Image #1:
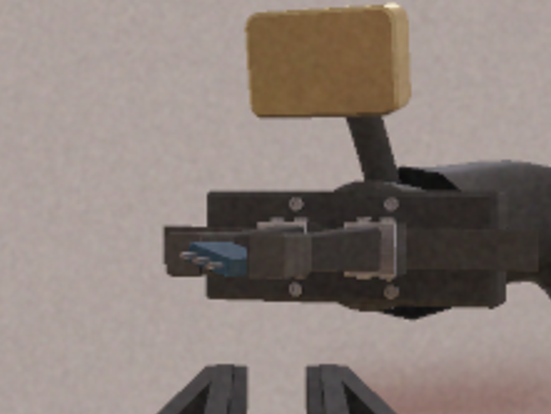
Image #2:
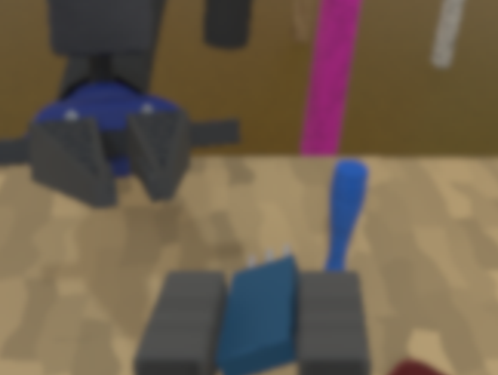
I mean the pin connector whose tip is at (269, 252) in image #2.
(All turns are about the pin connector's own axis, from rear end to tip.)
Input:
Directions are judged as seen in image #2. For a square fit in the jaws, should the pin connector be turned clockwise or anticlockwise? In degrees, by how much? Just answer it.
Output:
Clockwise, 20 degrees
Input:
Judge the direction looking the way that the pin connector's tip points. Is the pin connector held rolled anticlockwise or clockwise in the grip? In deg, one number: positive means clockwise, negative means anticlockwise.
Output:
-20
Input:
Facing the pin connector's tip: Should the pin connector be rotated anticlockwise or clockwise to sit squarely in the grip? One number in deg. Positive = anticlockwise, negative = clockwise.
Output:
20
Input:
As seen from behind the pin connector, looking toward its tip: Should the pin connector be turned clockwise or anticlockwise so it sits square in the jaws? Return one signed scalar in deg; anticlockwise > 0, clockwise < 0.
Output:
-20
